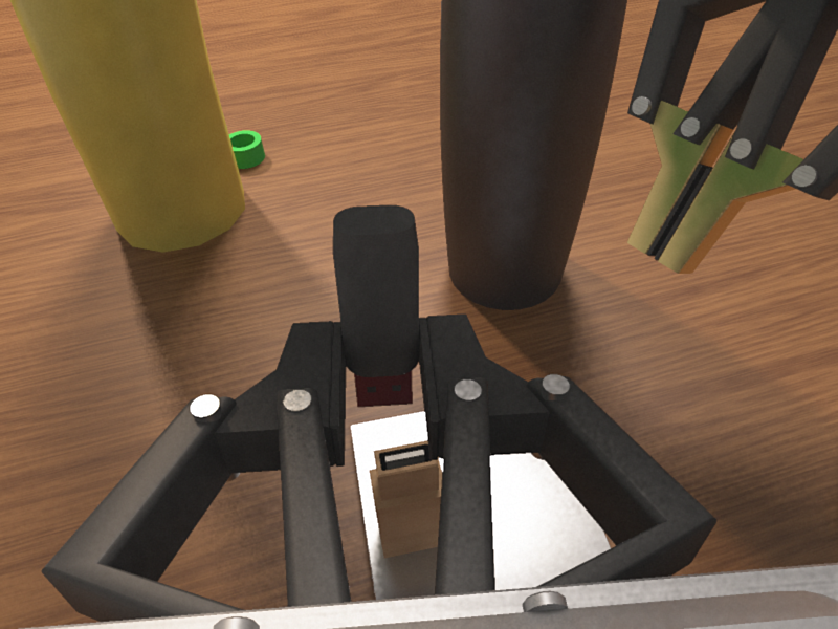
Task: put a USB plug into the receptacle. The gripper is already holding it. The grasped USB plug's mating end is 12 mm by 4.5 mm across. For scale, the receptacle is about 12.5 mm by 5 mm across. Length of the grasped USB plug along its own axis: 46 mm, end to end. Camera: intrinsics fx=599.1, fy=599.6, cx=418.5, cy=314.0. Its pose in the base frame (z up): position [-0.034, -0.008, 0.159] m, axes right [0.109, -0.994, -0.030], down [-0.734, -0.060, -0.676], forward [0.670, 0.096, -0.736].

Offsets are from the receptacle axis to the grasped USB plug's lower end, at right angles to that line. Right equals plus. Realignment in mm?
3.2 mm
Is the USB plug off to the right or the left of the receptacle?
It's off to the left.
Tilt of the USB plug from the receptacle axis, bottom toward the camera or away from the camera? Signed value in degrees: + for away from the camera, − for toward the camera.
-6
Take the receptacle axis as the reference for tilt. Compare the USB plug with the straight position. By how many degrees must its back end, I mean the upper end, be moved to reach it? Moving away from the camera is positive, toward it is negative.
-6°
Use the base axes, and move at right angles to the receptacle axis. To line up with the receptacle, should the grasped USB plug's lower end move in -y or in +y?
-y
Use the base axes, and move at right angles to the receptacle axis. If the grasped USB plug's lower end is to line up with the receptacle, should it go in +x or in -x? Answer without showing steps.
-x
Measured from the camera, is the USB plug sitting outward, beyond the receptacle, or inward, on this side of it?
Outward
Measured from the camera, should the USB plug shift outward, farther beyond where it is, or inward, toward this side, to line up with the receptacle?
Inward
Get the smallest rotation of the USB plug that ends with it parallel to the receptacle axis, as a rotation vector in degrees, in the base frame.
[-1, -7, 0]
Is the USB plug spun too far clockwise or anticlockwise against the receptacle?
clockwise
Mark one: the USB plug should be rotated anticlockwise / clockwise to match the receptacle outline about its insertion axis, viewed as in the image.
anticlockwise
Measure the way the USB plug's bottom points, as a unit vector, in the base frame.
[-0.12, 0.02, -0.99]
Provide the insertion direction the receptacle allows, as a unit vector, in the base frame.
[0.00, 0.00, -1.00]
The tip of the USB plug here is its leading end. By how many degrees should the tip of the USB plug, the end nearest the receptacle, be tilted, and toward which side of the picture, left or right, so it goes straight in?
2° to the right
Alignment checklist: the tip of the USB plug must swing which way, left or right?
right
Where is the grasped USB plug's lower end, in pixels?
(384, 398)
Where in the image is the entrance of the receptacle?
(405, 457)
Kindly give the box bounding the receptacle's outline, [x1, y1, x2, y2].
[378, 443, 432, 471]
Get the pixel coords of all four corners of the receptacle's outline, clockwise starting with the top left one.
(378, 453), (428, 443), (432, 461), (381, 471)
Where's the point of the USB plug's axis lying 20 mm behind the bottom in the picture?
(380, 331)
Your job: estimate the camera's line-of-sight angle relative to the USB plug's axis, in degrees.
41
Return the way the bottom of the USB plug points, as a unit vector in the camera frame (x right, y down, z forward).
[0.00, 0.76, 0.65]
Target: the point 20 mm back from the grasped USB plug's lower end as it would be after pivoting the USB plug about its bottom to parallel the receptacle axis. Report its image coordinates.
(377, 340)
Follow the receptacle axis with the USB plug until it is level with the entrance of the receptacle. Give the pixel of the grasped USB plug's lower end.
(391, 450)
